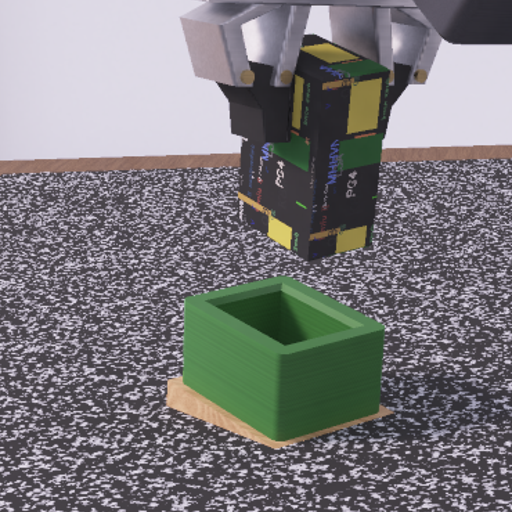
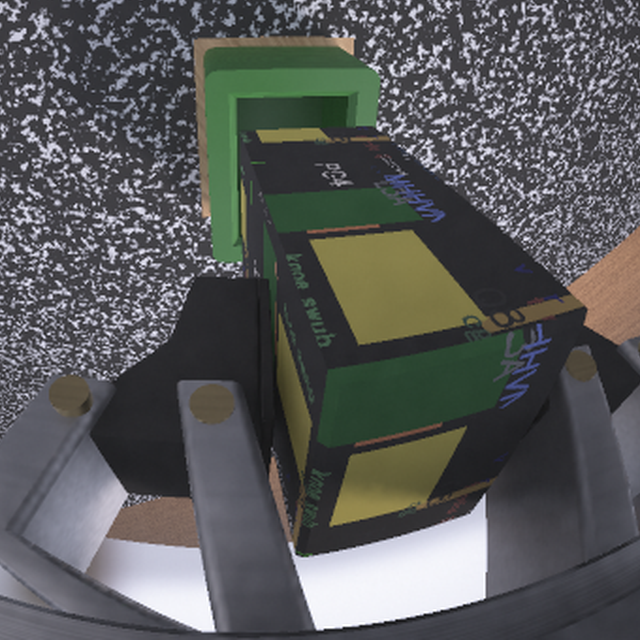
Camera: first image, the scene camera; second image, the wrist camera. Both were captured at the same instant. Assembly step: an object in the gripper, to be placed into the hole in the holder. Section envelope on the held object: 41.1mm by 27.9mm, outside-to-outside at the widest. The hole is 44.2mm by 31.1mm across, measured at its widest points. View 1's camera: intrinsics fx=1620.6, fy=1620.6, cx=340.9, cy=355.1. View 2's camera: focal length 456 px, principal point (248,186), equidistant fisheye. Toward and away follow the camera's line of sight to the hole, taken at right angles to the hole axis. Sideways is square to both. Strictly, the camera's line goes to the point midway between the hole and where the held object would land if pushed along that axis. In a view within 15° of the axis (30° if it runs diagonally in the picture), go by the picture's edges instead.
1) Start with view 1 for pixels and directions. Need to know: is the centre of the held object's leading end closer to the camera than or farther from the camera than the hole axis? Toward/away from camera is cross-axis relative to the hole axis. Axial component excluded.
closer

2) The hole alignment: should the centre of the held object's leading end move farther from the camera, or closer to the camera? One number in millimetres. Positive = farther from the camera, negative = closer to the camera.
2

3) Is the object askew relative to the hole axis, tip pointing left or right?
left

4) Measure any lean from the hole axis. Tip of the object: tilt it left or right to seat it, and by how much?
Right by 2°

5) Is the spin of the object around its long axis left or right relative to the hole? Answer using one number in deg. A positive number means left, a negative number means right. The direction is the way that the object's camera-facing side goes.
0

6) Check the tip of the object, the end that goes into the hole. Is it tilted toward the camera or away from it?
Away from it

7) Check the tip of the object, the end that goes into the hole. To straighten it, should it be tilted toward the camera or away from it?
Toward the camera

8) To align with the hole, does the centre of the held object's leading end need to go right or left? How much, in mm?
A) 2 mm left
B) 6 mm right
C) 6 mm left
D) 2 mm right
C

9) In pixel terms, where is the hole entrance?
(283,312)

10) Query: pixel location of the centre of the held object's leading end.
(303,233)

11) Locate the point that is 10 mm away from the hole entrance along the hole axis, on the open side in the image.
(284,286)

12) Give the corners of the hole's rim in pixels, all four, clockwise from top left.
(212,301), (281,285), (356,324), (286,342)

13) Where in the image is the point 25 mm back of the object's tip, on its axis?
(309,165)

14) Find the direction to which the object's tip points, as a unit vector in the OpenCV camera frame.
[-0.09, 0.88, 0.46]

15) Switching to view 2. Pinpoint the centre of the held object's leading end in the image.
(304,217)

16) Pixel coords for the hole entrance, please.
(292,173)

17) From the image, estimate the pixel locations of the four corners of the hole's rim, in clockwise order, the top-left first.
(236,100), (350,98), (337,233), (239,240)

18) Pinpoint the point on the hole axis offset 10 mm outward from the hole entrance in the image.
(299,190)

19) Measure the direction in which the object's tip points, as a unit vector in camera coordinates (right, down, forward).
[-0.12, -0.40, 0.91]

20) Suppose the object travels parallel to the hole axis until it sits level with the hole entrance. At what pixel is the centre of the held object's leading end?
(281,158)

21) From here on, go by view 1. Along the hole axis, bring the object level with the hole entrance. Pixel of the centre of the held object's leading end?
(299,315)
